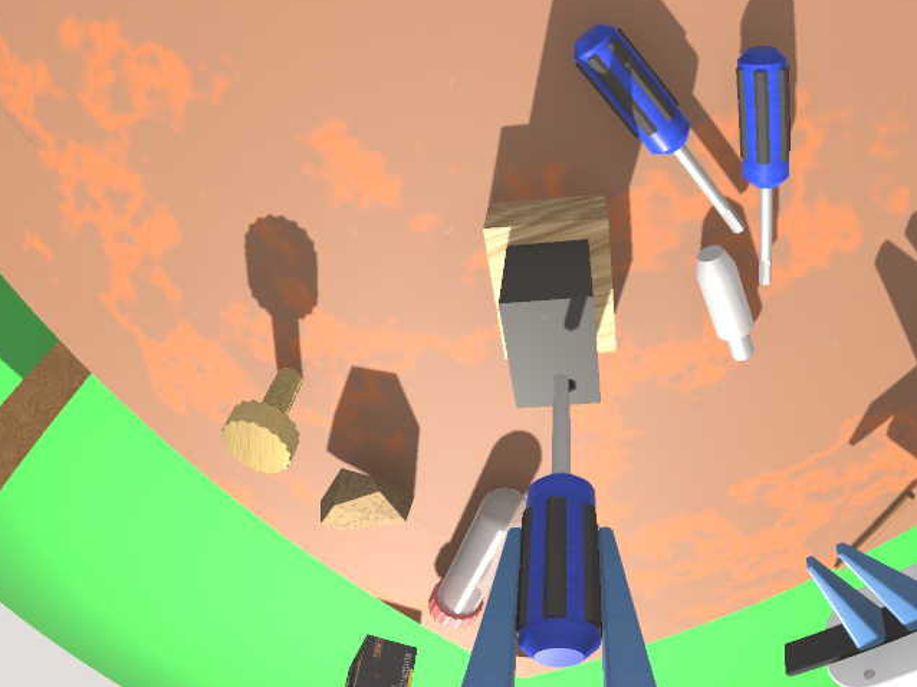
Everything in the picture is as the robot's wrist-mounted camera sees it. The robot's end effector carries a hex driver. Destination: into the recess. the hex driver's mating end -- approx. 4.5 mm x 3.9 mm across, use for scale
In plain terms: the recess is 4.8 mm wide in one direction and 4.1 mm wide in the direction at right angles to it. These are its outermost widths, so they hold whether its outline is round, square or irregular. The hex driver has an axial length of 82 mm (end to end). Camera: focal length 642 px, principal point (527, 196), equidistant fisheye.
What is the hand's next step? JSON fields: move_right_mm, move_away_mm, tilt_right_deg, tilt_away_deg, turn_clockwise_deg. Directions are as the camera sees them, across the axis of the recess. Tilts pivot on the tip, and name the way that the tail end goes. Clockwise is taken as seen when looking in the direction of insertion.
{"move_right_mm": 1.7, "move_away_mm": 9.6, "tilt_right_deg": 0, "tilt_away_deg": 0, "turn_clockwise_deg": -5}

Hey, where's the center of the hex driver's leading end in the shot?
(561, 378)

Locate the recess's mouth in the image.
(567, 385)

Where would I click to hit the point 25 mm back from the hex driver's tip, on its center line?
(561, 444)

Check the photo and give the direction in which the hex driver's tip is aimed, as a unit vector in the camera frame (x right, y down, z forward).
[0.04, -0.41, 0.91]

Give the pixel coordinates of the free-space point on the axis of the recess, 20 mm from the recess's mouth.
(568, 434)

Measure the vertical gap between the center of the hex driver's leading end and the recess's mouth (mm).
7.9

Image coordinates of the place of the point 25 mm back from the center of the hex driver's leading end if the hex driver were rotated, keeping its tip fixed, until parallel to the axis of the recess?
(561, 444)

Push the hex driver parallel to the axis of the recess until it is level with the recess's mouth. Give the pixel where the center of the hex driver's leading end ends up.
(561, 360)

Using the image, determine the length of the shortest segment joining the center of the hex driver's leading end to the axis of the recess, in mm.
9.7
